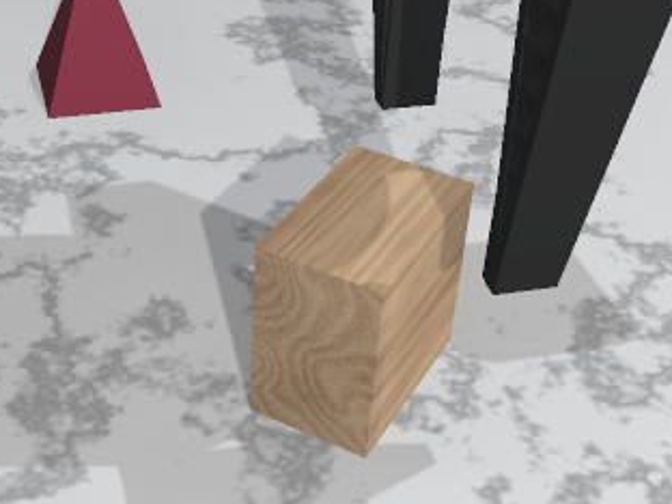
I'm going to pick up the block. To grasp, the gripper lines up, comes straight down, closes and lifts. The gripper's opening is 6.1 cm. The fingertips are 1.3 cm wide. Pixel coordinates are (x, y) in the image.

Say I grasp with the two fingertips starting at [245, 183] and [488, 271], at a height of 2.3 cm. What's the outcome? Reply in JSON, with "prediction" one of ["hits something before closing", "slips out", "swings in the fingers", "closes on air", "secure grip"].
{"prediction": "secure grip"}
